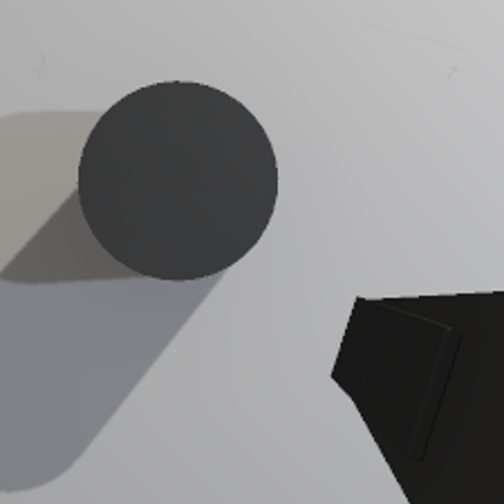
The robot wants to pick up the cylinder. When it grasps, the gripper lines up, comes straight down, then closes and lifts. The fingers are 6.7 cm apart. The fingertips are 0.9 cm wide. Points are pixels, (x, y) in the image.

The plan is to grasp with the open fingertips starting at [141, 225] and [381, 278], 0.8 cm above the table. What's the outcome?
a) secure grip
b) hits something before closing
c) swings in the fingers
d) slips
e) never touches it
b
